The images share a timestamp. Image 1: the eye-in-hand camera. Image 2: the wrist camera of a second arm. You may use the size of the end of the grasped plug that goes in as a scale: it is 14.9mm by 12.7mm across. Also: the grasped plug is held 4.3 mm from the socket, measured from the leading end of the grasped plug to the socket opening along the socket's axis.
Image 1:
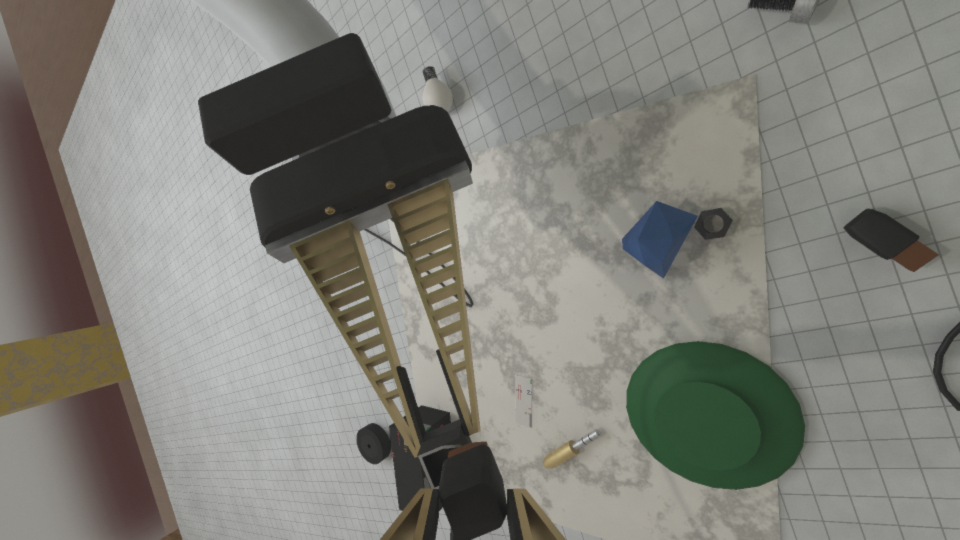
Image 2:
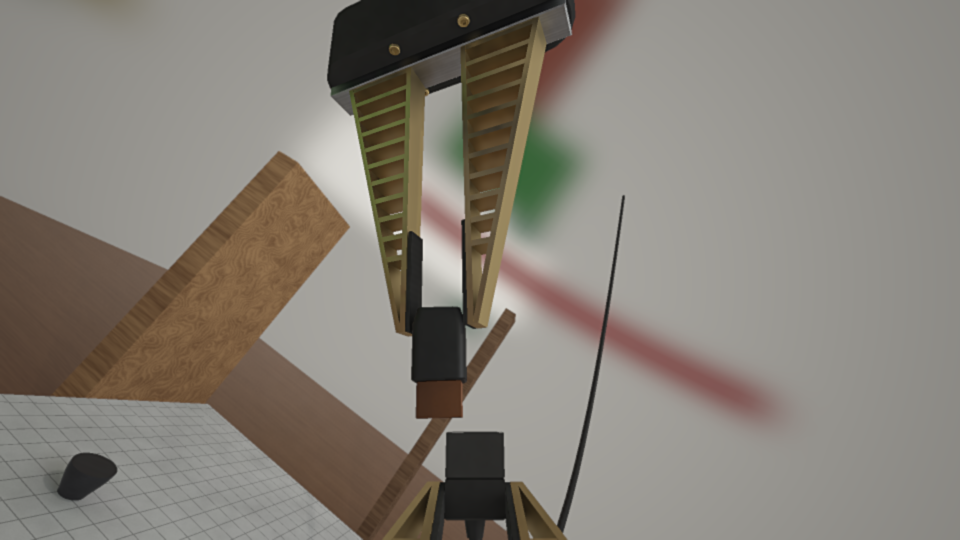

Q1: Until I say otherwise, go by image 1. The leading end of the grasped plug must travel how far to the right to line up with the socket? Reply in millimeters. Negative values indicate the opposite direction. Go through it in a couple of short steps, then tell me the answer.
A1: Tip at [472, 459], socket at [445, 465]
Gap along the axis ≈ 4.3 mm
Pushed straight in, it lands at [473, 454]
Its miss has a component of 25.9 px to the right
Scale that way ≈ 2.53 px/mm
Offset = 25.9 / 2.53 = 10.2 mm
Answer: -10.2
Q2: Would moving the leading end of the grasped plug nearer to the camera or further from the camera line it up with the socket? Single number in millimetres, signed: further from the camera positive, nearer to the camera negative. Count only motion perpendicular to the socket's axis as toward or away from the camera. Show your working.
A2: Image 1: tip at [472, 459], socket at [445, 465]
Image 2: tip at [439, 418], socket at [474, 432]
Let g be the gap along the axis, d the offset away from image 1's camera, and s the offset to the right in image 1
s ≈ 10.2 mm
In image 1 it looks -4.0 mm out along the axis: 0.42 g + 0.91 d - 0.06 s = -4.0
In image 2 it looks 4.3 mm out along the axis: 1.0 g + 0.02 d + 0.01 s = 4.3
Solving: g = 4.3 mm, d = -5.7 mm
Answer: 5.7
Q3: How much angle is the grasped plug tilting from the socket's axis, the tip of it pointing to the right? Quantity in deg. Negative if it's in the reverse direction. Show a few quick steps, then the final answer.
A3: Tip at [472, 459]
30 mm back along its center line: [472, 500]
If it were straight, that would be at [470, 501]
The difference has a component of 2.0 px to the right
At about 3.24 px/mm, that's 2.0 / 3.24 = 0.6 mm
Its tail end leans asin(0.6 / 30) = 1° that way, so its tip points to the left
Answer: -1
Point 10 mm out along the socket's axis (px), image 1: [443, 477]
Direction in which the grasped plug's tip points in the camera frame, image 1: [0.00, 0.01, 1.00]
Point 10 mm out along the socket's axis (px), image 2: [474, 400]
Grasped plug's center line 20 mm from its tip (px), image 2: [440, 357]
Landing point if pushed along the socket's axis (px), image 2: [439, 432]
